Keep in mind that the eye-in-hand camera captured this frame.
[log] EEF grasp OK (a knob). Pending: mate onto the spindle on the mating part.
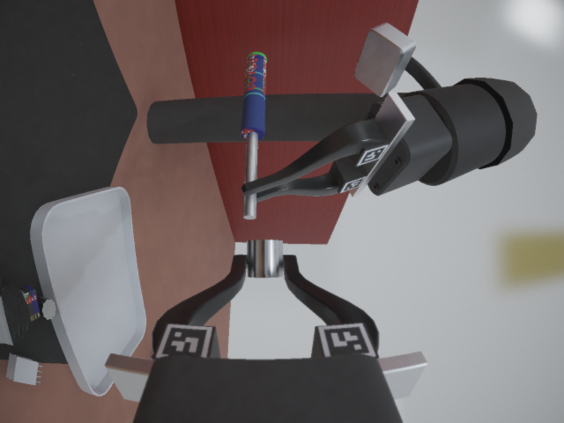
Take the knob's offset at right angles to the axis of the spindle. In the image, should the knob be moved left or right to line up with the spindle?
Left
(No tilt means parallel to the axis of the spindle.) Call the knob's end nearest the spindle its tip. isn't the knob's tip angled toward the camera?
yes
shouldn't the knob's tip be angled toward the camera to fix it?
no
